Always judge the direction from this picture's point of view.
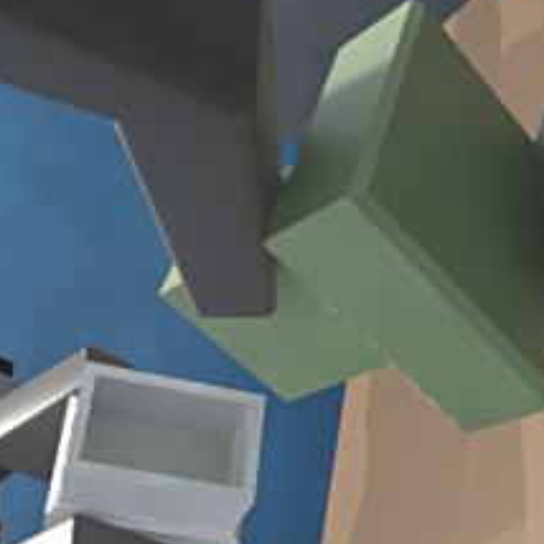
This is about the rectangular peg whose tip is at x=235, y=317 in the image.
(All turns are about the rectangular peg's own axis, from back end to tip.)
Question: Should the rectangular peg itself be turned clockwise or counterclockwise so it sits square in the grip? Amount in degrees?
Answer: 19° counterclockwise

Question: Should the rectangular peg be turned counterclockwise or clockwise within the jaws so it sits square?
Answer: counterclockwise
